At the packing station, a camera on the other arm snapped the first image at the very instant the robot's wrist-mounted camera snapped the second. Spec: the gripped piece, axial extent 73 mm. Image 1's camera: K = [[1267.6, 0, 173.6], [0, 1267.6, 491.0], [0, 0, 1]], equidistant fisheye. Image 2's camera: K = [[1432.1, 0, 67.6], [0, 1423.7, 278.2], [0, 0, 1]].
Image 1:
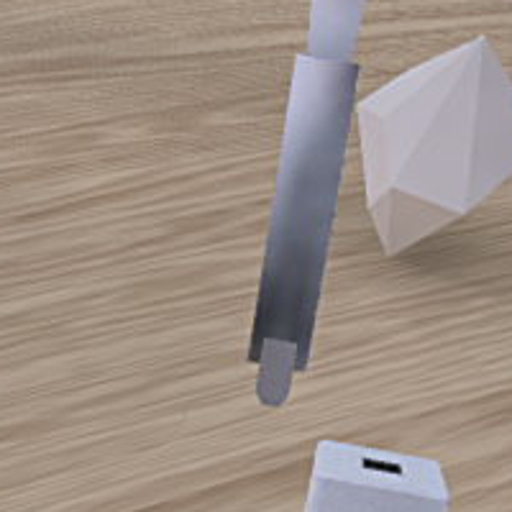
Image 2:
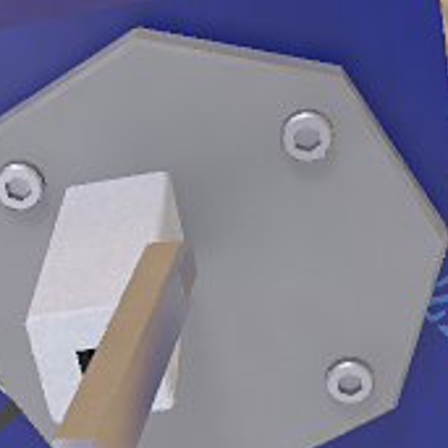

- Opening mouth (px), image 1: [381, 466]
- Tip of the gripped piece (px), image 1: [270, 402]
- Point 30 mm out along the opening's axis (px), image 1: [440, 170]
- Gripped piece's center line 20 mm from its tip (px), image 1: [301, 225]
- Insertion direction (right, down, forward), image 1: [-0.15, 0.94, 0.31]
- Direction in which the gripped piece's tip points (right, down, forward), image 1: [-0.13, 0.89, 0.44]
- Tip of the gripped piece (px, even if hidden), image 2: [179, 250]
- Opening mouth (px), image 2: [99, 365]
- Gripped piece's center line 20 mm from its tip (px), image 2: [134, 354]
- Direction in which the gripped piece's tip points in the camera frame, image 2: [0.26, -0.46, 0.85]
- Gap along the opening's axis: 1.7 mm
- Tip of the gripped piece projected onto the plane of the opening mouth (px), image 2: [180, 242]
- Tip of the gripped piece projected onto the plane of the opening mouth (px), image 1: [267, 418]
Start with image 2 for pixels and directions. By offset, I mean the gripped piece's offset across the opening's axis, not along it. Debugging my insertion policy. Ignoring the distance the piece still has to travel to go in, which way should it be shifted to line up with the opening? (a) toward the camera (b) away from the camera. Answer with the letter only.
b
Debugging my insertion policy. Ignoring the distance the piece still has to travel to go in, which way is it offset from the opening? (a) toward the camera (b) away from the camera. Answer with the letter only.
a
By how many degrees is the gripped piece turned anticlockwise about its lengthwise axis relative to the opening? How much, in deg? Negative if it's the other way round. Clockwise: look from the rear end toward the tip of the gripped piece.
-1.6
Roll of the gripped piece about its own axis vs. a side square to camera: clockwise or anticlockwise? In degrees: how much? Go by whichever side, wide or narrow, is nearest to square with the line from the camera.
30.5° anticlockwise
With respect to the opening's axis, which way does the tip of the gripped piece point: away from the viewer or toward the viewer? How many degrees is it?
2.7° toward
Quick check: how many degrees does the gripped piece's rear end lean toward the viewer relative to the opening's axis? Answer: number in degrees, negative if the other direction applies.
-2.7
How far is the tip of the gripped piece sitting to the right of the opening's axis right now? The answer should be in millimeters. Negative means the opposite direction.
6.0
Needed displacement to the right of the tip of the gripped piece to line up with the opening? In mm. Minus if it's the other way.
-6.0
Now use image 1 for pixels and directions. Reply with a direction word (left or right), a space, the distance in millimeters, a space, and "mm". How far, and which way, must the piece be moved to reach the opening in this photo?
right 12.7 mm
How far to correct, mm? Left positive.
-12.7 mm
